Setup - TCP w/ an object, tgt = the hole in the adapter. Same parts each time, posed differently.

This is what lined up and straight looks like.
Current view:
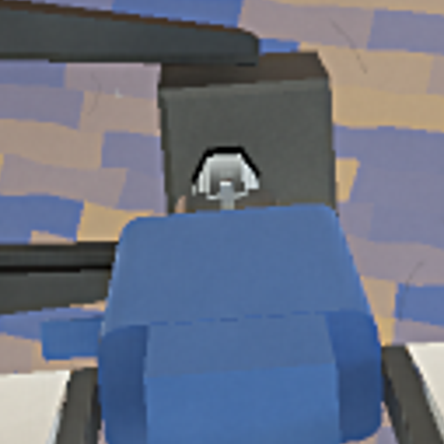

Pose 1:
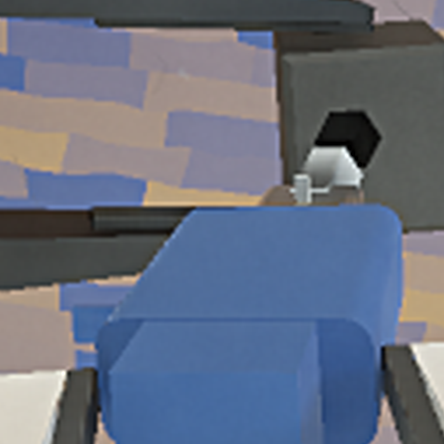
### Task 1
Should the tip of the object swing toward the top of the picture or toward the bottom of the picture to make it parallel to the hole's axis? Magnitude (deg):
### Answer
down, 1 degree
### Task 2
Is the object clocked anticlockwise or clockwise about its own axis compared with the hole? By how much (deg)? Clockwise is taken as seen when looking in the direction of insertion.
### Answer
0 degrees
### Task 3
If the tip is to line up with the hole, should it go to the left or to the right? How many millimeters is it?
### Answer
right, 3 mm
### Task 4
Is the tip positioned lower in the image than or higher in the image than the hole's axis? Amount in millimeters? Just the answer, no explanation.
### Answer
lower, 3 mm
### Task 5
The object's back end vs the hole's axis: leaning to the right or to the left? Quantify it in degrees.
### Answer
left, 12 degrees
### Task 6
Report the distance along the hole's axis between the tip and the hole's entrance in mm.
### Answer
Hard to tell when looking along the axis: roughly 6 to 26 mm. A look from the side would help.

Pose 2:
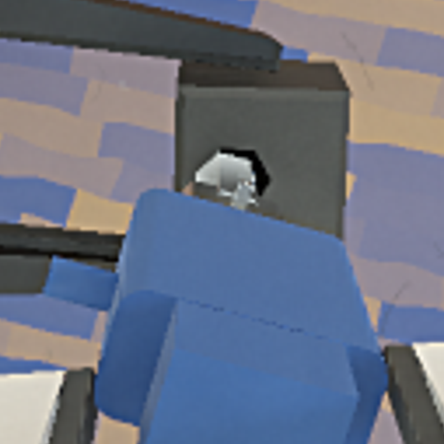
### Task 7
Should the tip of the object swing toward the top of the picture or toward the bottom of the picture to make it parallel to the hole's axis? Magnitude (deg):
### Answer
0 degrees
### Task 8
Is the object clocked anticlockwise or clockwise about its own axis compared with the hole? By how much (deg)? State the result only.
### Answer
clockwise, 15 degrees
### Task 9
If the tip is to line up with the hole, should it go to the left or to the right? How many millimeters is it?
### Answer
right, 1 mm
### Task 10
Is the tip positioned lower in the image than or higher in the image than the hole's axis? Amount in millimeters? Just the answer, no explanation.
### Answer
0 mm
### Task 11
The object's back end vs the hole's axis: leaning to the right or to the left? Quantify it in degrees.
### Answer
right, 1 degree
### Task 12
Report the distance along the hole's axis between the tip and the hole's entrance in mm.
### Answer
Hard to tell when looking along the axis: roughly 0 to 18 mm. A look from the side would help.

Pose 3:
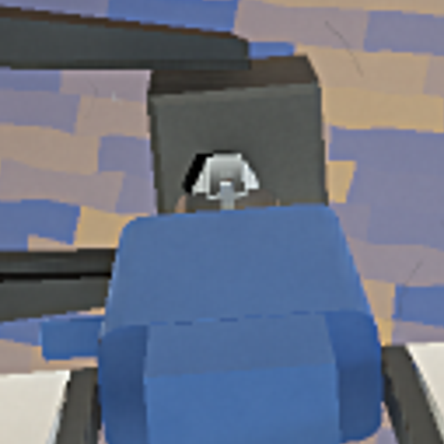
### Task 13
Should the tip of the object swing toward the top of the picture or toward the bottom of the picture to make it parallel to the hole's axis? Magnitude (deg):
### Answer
0 degrees
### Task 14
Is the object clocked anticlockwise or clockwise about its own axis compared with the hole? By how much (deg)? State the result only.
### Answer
clockwise, 1 degree
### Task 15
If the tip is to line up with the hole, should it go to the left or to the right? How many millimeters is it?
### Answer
left, 1 mm
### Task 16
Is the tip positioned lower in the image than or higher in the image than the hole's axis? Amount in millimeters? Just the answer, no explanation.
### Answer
higher, 1 mm
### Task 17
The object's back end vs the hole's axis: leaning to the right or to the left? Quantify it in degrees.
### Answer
0 degrees
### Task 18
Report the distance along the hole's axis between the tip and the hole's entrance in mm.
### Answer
Hard to tell when looking along the axis: roughly 0 to 19 mm. A look from the side would help.
